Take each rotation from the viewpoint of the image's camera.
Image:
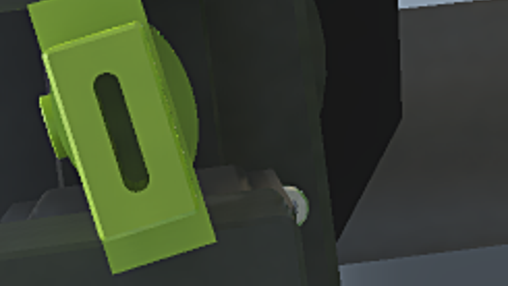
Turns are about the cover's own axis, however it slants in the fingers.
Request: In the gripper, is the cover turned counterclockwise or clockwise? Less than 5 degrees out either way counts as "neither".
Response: Counterclockwise
